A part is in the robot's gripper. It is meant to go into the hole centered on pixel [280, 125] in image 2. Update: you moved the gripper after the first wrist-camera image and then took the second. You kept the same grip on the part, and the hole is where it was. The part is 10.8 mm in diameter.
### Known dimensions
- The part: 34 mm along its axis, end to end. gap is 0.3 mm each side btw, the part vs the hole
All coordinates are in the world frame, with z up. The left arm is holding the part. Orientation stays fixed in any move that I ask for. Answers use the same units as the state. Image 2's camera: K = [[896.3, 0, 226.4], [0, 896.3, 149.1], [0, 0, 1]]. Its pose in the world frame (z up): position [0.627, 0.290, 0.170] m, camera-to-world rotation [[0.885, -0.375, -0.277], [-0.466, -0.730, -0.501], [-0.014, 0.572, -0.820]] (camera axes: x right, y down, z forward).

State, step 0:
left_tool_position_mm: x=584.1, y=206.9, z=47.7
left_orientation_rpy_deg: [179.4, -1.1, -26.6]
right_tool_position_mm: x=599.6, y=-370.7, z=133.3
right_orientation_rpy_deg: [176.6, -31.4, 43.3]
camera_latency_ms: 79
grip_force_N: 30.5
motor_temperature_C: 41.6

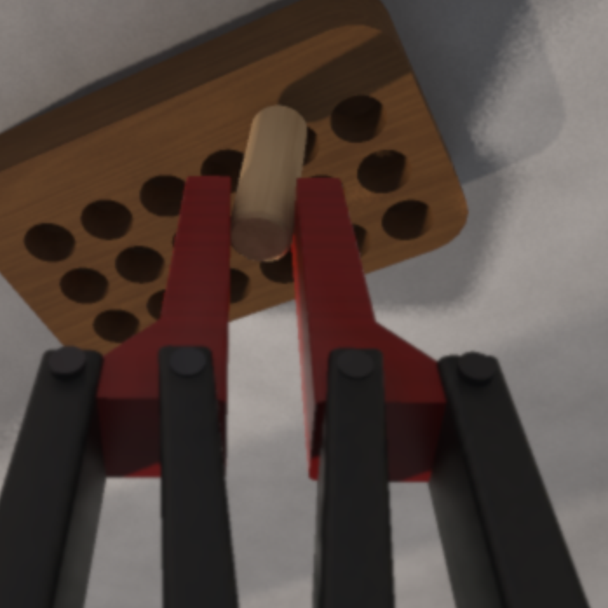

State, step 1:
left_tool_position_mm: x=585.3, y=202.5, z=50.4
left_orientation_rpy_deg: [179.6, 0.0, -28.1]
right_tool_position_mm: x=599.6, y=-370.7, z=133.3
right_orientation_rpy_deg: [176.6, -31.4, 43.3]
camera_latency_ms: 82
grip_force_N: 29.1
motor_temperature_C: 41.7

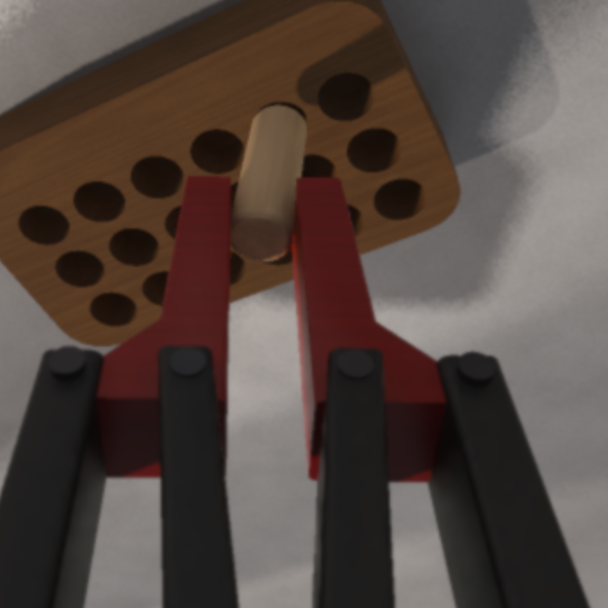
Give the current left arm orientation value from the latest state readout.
[179.6, 0.0, -28.1]
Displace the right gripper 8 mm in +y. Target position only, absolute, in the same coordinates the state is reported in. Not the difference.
x=599.6, y=-362.7, z=133.3
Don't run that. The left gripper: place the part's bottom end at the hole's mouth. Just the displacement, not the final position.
x=-1.4, y=-3.7, z=-6.6
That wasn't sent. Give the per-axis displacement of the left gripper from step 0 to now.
x=1.2, y=-4.4, z=2.7
